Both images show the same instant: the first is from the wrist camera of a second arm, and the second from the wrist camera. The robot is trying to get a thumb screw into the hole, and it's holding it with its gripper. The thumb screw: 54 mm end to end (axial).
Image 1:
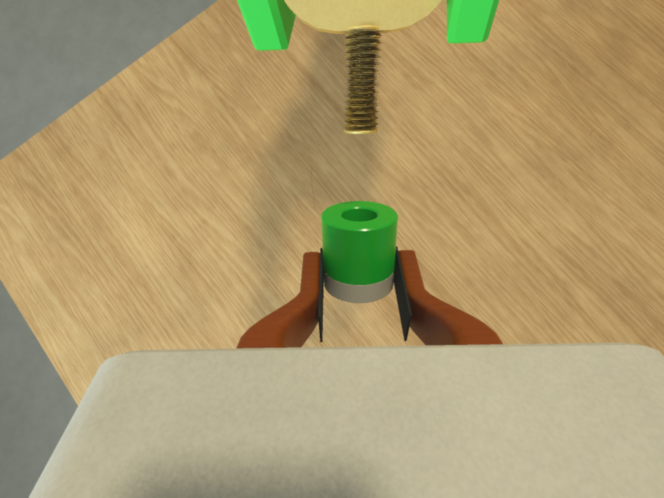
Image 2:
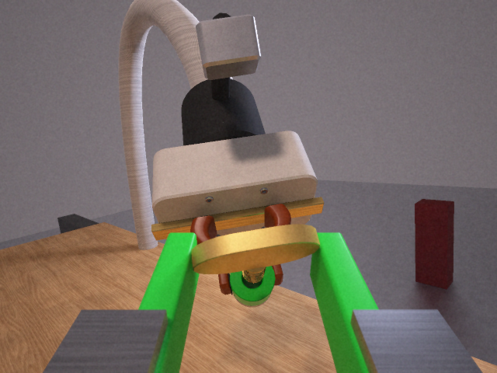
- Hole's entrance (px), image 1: [359, 213]
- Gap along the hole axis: 2.39 cm
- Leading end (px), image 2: [253, 272]
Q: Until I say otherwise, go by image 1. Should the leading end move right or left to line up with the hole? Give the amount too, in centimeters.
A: Left, 0.02 cm
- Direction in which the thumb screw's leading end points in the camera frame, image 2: [0.00, 0.41, 0.91]
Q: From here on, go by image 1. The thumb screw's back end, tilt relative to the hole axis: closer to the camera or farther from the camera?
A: Farther
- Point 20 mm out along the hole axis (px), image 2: [253, 268]
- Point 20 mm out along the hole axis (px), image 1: [360, 147]
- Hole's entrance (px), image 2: [252, 277]
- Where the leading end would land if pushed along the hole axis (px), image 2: [252, 282]
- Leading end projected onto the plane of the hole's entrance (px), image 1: [360, 211]
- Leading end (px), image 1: [361, 131]
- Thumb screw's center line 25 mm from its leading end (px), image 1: [362, 27]
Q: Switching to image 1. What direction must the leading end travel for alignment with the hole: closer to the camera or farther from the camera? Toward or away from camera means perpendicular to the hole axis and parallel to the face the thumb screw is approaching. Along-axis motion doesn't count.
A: Closer
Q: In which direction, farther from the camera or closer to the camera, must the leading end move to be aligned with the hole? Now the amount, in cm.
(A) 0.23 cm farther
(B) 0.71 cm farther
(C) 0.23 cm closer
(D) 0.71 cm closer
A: C
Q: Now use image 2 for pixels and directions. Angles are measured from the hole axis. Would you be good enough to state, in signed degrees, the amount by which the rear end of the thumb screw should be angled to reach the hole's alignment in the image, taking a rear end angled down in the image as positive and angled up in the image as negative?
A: -2°
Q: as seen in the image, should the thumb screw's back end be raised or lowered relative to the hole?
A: it should be raised.
